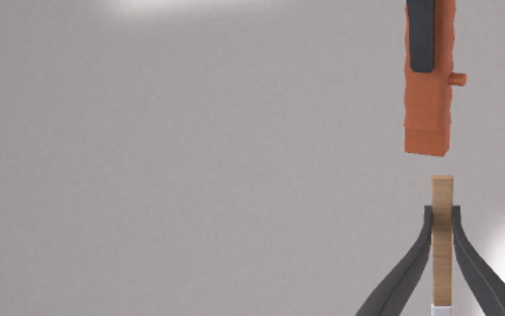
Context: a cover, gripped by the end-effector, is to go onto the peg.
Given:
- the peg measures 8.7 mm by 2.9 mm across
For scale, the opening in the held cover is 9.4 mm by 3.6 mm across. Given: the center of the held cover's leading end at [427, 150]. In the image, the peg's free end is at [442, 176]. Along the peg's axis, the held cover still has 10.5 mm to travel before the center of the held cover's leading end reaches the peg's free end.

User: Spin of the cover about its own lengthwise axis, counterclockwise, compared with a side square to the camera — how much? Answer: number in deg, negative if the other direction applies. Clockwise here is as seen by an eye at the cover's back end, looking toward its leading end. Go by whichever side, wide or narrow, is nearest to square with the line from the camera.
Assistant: -15.3
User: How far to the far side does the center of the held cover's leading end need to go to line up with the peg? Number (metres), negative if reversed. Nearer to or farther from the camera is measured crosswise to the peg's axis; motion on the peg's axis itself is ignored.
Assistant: -0.002
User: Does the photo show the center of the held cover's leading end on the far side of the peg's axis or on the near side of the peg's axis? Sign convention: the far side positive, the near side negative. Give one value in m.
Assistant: 0.002
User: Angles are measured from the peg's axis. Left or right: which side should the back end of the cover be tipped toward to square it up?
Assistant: Left
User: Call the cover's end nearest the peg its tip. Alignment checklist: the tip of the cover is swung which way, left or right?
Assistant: left
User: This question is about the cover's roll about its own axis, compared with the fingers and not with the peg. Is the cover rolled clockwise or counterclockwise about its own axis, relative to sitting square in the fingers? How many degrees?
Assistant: 2.5° counterclockwise
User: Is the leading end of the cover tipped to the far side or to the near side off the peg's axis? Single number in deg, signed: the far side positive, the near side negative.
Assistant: 0.3
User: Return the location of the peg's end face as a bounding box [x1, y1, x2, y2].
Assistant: [431, 175, 453, 178]
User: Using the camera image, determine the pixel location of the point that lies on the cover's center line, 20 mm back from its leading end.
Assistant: [428, 101]
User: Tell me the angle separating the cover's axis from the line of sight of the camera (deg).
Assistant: 68.9
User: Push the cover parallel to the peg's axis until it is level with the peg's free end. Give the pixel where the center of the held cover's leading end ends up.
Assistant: [427, 175]
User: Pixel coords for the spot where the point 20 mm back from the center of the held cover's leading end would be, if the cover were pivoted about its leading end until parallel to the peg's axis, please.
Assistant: [426, 101]
